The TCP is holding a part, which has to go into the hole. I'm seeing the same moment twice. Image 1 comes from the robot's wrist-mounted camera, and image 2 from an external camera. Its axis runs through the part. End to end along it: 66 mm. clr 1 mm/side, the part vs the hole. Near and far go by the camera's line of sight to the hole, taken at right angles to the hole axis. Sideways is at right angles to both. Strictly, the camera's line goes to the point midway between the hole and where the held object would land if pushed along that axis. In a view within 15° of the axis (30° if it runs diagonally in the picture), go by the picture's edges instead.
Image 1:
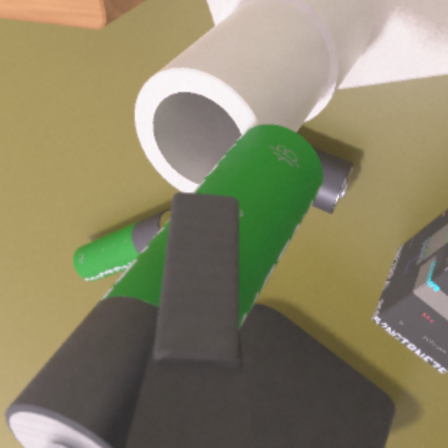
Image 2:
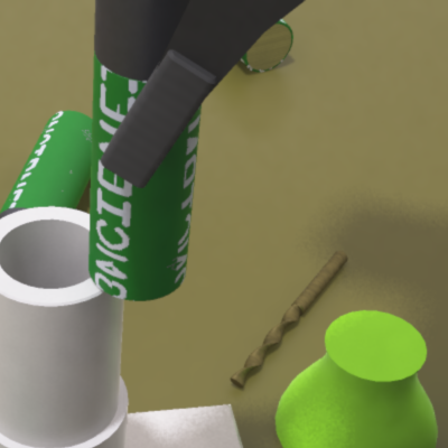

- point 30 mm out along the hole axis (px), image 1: x=113, y=232
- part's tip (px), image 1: x=277, y=168
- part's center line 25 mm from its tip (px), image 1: x=221, y=247
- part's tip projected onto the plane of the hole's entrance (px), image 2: x=137, y=270
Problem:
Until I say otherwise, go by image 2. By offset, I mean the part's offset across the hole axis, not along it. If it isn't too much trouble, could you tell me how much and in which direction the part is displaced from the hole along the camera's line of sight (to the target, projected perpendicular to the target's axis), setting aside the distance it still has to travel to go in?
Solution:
4.2 mm toward the camera
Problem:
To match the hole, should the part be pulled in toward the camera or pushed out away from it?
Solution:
Pushed out
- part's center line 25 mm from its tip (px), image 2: x=143, y=161
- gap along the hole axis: 0.2 mm
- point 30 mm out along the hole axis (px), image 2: x=50, y=120
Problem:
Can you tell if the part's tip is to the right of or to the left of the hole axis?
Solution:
right
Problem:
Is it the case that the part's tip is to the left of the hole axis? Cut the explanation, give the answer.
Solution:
no
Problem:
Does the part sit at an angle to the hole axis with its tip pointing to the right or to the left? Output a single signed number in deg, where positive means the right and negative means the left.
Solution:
0
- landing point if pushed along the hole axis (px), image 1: x=278, y=167
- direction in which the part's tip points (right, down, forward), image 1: [0.38, -0.66, 0.64]
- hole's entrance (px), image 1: x=198, y=142
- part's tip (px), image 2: x=137, y=269
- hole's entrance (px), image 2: x=50, y=253
